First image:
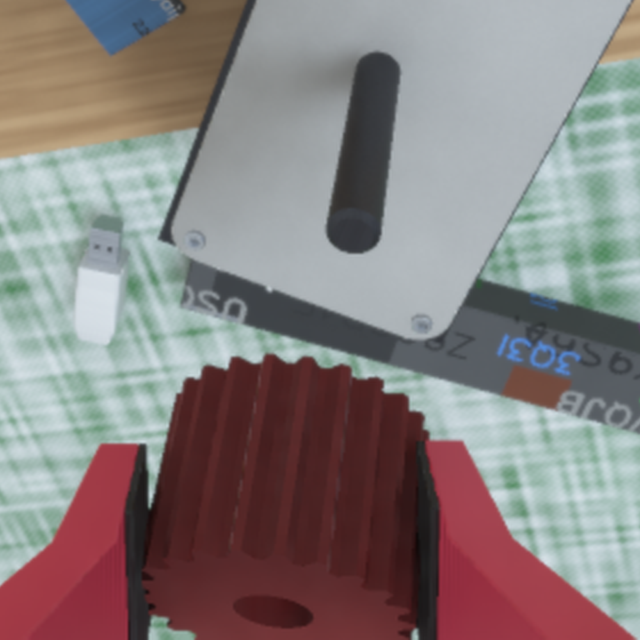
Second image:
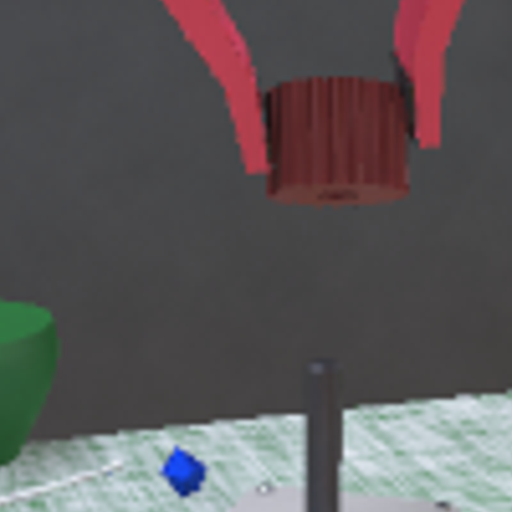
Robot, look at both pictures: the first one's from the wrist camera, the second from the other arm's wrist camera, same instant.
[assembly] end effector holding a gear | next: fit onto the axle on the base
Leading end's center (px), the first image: [300, 422]
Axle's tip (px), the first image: [352, 235]
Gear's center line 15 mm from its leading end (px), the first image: [283, 541]
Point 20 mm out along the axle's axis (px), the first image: [339, 323]
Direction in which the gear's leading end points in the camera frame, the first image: [0.14, -0.72, 0.68]
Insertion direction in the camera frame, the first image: [0.14, -0.49, 0.86]
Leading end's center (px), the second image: [337, 195]
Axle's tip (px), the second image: [324, 362]
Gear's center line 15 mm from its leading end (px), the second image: [335, 128]
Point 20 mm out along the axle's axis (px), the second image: [324, 274]
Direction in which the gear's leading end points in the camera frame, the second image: [0.01, 1.00, 0.06]
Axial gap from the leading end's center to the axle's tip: 37.4 mm
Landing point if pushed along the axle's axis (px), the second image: [336, 360]
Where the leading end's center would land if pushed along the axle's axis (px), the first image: [332, 241]
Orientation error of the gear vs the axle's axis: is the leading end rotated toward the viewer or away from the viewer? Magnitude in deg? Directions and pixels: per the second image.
17° toward
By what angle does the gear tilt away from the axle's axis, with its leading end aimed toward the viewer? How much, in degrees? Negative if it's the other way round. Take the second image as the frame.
+17
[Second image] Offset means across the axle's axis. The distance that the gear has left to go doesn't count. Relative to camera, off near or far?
Far
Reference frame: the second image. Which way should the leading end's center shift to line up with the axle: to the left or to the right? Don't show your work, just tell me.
Left
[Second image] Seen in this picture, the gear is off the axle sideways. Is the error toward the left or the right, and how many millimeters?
Toward the right, 2.8 mm
